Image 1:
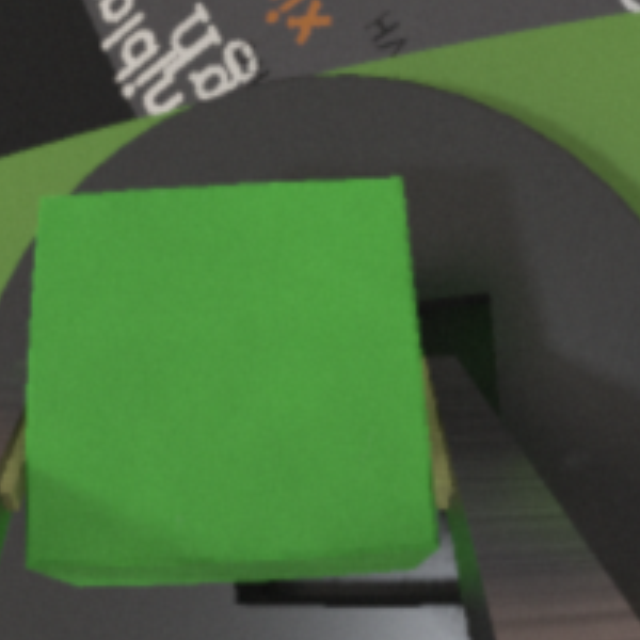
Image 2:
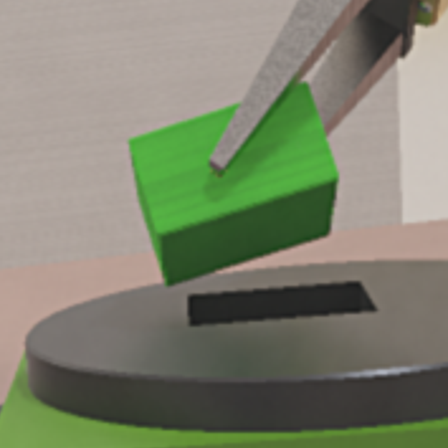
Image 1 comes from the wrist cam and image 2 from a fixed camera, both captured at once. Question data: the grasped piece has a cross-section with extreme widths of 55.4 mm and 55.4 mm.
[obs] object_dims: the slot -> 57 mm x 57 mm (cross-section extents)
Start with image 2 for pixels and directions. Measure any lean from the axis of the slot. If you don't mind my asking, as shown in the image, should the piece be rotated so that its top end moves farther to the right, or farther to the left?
Its top end should move 14.3° farther to the right.
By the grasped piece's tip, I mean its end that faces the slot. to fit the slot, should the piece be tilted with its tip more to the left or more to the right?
left
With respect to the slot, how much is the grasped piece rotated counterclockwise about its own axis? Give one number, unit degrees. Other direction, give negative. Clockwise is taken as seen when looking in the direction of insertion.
+2.6
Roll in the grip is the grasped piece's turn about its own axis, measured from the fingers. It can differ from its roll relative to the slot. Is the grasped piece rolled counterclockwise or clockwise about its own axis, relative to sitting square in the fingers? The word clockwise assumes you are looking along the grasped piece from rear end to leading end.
Counterclockwise
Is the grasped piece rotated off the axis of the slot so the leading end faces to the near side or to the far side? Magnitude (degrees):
25.6° to the near side
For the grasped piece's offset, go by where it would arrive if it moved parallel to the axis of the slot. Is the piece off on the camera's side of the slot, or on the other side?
the camera's side
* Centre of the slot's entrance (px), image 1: [355, 459]
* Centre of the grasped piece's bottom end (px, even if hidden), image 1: [237, 419]
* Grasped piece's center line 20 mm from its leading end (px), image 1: [227, 385]
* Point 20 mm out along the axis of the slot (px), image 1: [310, 464]
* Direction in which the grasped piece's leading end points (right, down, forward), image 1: [-0.07, 0.36, 0.93]
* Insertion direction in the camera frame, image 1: [0.35, 0.09, 0.93]
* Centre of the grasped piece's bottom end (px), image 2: [248, 236]
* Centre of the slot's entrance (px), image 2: [277, 302]
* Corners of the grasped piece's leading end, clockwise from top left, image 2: [160, 236], [337, 179], [329, 236], [168, 287]
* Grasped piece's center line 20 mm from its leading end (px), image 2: [229, 177]
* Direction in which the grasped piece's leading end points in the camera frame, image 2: [0.27, 0.94, -0.19]
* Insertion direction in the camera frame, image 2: [0.10, 0.95, 0.28]
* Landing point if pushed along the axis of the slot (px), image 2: [252, 311]
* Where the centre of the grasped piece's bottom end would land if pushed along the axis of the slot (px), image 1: [297, 419]
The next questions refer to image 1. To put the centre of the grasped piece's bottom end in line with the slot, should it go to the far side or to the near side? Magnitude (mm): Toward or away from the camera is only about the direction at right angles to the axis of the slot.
11.7 mm to the near side
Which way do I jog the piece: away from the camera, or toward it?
toward
